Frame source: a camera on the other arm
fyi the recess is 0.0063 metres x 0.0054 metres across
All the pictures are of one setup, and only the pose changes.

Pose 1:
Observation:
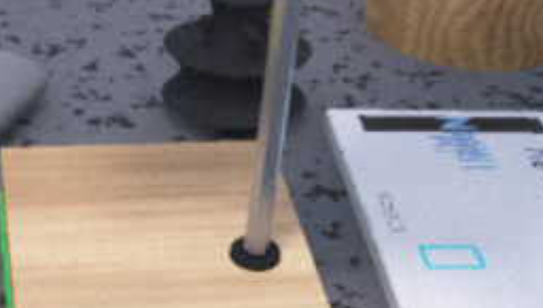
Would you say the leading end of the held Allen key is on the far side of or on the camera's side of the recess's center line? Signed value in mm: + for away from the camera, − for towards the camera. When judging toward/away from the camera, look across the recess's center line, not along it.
0.0
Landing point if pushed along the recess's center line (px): (255, 249)

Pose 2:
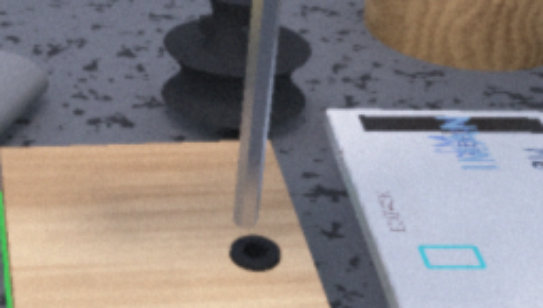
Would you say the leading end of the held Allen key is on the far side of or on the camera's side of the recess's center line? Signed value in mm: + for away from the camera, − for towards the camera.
-1.2
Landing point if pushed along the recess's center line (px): (241, 251)

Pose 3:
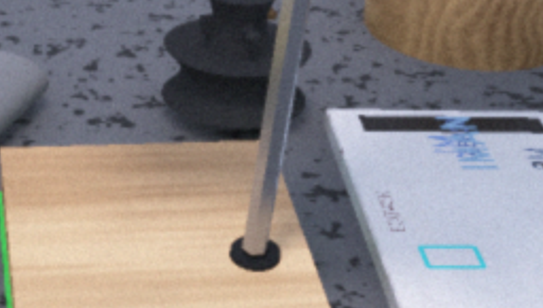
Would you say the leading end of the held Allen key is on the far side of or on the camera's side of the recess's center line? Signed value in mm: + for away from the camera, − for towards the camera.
-2.2
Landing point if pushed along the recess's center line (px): (253, 255)

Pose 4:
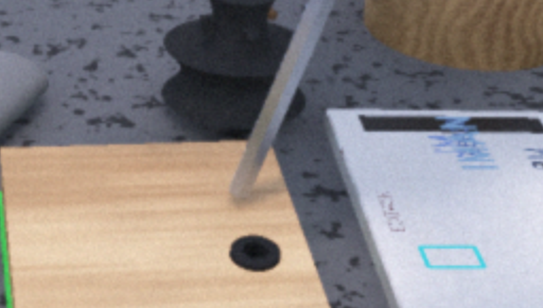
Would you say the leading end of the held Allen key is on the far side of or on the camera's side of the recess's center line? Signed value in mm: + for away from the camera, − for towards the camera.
+19.6
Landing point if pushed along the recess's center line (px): (237, 196)

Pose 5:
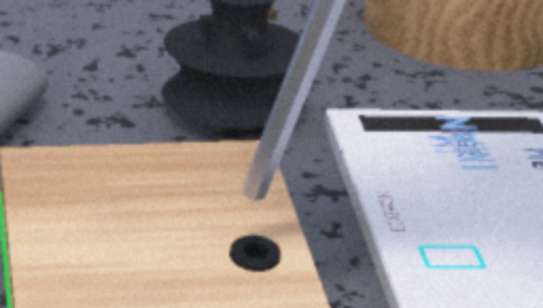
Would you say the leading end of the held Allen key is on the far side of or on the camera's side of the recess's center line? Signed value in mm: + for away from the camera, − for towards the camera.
+3.3
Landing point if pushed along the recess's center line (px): (246, 239)

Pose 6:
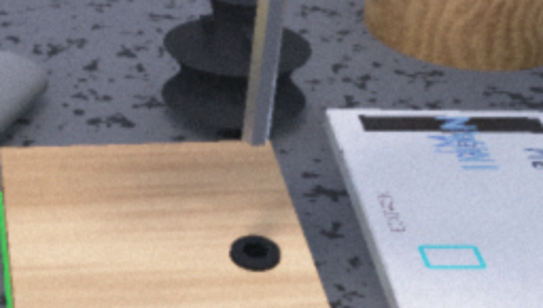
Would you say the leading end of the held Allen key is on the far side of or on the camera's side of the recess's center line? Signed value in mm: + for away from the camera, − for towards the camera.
-0.7
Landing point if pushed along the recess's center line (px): (241, 249)
